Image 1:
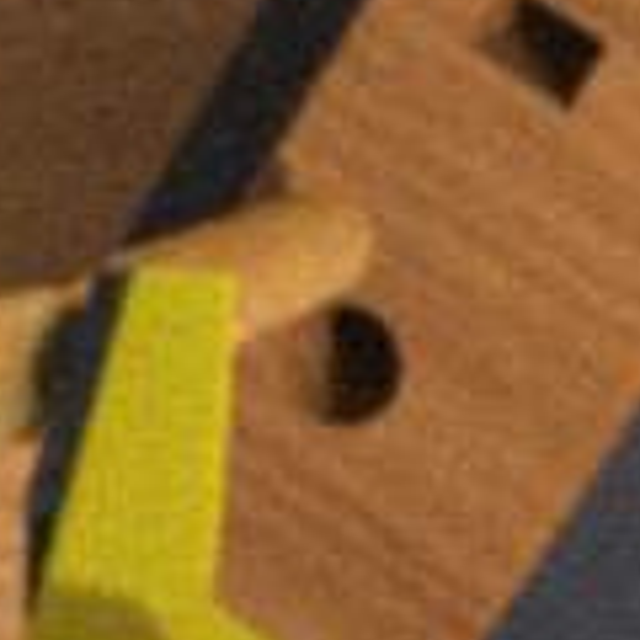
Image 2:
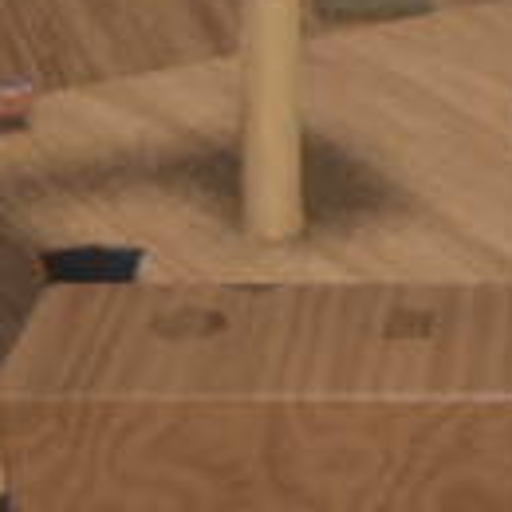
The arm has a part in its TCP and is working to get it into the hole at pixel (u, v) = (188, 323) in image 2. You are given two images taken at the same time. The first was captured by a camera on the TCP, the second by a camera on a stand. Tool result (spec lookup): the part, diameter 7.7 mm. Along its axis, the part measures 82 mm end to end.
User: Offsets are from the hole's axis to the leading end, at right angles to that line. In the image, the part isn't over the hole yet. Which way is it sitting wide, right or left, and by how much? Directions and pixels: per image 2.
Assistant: Right, 12.1 mm

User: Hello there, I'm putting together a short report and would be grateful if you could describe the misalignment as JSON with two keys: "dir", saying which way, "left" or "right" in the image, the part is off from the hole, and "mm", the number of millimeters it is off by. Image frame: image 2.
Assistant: {"dir": "right", "mm": 12.1}

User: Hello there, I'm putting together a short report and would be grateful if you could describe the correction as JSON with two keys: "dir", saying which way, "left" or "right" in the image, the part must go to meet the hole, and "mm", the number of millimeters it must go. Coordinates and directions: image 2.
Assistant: {"dir": "left", "mm": 12.1}

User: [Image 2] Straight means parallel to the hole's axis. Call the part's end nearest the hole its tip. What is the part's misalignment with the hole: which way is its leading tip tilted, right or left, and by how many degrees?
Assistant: Left, 3.9 degrees

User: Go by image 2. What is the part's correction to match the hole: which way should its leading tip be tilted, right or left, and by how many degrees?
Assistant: Right, 3.9 degrees

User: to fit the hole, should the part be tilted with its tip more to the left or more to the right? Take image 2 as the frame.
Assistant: right

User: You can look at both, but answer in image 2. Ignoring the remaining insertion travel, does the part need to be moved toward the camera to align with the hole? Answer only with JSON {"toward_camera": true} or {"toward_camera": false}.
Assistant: {"toward_camera": true}

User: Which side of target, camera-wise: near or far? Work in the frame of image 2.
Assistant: Far.
